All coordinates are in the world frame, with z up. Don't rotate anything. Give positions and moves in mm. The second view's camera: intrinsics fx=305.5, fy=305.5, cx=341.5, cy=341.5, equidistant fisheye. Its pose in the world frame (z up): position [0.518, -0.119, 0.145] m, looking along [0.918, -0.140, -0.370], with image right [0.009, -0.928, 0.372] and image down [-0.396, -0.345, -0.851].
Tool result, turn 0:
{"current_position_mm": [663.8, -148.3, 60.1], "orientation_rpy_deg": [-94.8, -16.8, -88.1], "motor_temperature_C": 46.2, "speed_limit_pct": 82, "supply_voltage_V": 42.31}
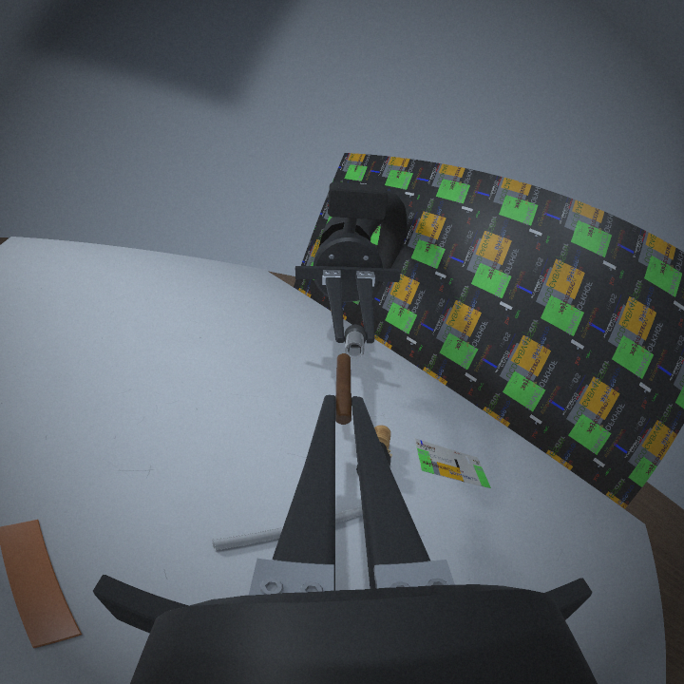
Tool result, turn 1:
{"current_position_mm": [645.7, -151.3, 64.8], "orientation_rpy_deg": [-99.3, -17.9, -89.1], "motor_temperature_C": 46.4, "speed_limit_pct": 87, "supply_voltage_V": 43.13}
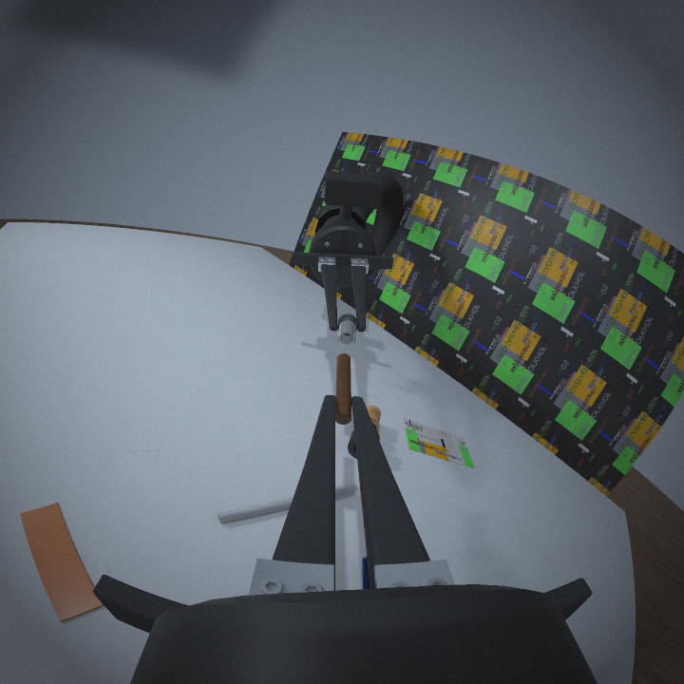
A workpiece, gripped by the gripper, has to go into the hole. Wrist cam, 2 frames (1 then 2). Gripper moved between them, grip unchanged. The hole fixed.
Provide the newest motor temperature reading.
46.4 C

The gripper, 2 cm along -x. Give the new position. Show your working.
Now at [645.7, -151.3, 64.8]
Move by [-20.0, 0.0, 0.0]
x: 645.7 - 20.0 = 625.7
y: -151.3 + 0.0 = -151.3
z: 64.8 + 0.0 = 64.8
Answer: [625.7, -151.3, 64.8]
